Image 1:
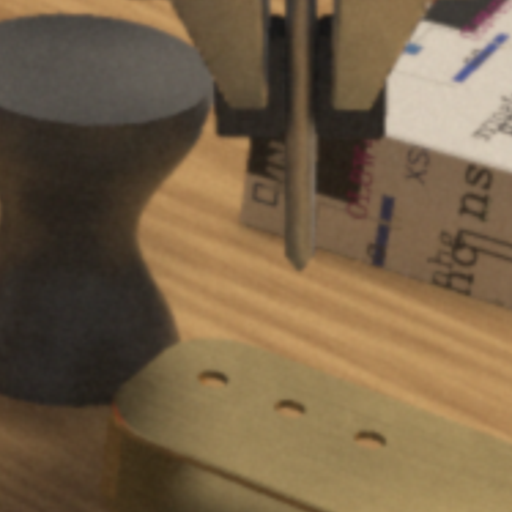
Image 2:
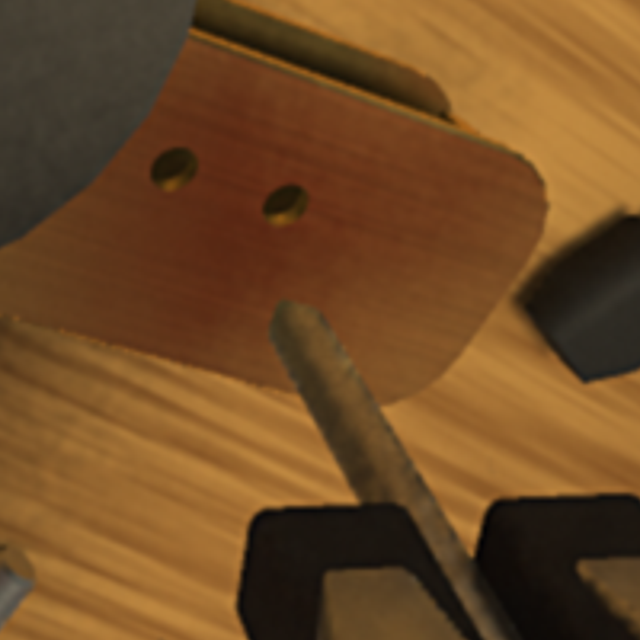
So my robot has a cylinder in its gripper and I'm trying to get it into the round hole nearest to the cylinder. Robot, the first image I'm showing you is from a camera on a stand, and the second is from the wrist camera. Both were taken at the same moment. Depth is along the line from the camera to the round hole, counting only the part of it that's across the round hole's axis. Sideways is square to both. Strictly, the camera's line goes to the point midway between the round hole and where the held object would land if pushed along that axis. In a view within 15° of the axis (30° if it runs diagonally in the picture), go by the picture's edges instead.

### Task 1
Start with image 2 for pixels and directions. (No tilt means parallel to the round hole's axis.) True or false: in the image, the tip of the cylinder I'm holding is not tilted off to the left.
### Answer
True

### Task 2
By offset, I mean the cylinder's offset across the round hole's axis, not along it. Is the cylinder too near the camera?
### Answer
Yes

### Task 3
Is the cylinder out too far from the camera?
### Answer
No
